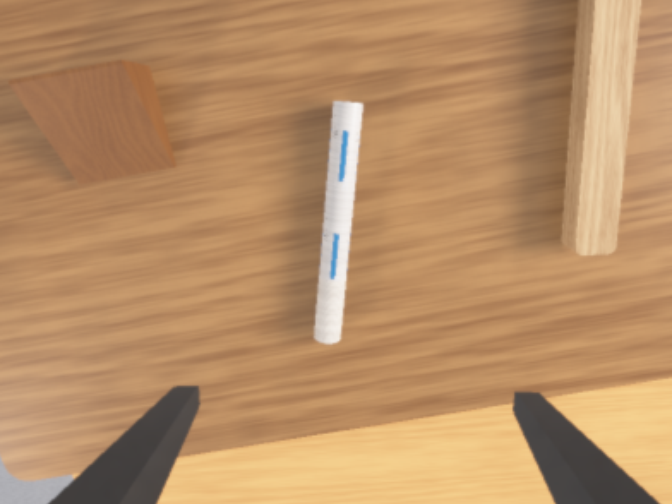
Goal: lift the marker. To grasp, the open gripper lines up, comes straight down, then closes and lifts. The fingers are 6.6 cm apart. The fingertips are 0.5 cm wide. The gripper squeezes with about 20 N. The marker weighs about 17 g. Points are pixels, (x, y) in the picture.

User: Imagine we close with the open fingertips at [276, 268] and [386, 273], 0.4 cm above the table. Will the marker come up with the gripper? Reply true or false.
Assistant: true
